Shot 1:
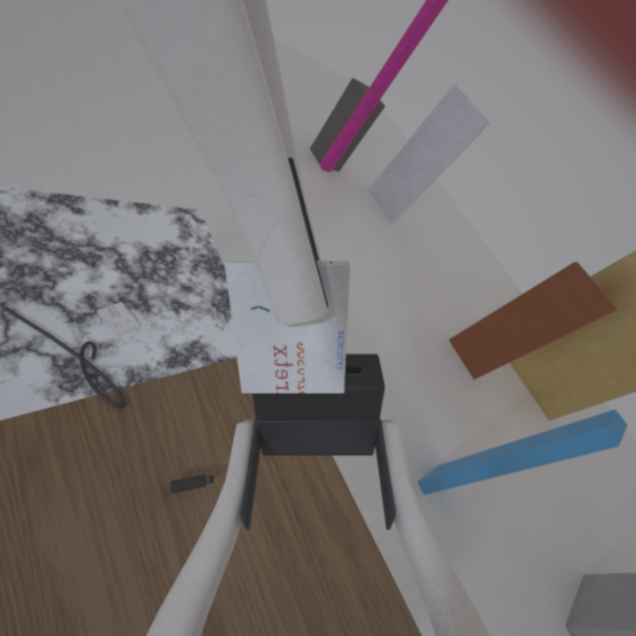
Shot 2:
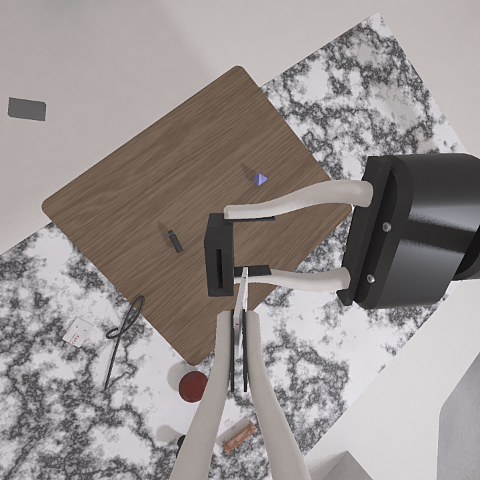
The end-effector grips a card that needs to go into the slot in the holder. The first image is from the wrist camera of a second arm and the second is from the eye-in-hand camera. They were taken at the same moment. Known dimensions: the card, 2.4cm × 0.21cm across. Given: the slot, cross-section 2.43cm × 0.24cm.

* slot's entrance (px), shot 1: [317, 369]
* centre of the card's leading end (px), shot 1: [293, 390]
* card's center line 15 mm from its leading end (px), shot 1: [291, 336]
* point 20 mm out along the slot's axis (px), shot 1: [317, 311]
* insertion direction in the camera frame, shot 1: [0.00, 0.80, 0.59]
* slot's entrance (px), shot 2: [219, 270]
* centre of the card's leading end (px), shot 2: [245, 286]
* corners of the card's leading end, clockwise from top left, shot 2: [243, 266], [247, 267], [247, 304], [243, 304]
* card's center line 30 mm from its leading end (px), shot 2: [237, 335]
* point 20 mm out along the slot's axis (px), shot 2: [217, 297]
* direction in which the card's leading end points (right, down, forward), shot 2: [0.13, -0.49, 0.86]
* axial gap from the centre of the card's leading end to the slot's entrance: 6.0 mm
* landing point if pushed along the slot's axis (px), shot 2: [245, 279]
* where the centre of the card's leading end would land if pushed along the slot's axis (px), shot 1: [294, 407]

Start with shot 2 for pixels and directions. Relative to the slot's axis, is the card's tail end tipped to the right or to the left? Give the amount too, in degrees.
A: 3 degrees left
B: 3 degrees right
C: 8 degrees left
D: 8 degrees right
C

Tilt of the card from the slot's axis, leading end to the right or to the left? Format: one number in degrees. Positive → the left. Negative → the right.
-8

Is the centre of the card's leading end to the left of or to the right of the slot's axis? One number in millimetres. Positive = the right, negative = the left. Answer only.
+13.2

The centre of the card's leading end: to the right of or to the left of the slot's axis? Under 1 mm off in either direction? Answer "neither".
right

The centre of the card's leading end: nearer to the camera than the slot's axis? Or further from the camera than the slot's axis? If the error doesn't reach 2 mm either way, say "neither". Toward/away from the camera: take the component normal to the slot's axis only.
further

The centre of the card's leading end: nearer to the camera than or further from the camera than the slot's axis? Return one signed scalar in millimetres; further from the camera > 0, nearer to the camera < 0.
+5.5
